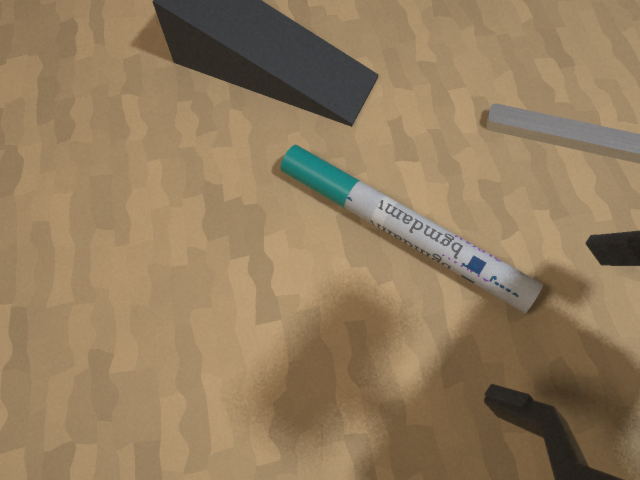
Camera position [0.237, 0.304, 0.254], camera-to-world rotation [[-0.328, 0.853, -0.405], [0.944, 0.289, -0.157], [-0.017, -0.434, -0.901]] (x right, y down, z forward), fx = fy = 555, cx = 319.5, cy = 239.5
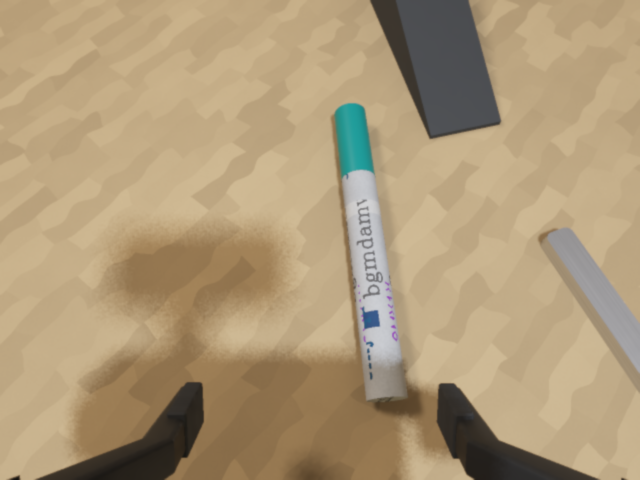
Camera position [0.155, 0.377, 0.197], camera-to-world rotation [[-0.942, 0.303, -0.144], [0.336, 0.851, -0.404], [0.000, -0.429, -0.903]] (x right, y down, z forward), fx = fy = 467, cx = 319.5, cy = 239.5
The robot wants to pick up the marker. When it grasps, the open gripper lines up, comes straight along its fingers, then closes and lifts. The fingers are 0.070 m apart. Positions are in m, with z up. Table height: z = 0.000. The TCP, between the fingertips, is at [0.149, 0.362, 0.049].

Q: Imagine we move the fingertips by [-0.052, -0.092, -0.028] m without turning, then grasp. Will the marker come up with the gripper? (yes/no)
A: no

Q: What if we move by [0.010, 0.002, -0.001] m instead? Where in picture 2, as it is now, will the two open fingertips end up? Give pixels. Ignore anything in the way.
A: [172, 422] and [408, 423]

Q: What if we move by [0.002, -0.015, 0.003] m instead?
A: [182, 356] and [410, 356]

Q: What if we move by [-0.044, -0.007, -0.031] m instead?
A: [331, 351] and [515, 351]
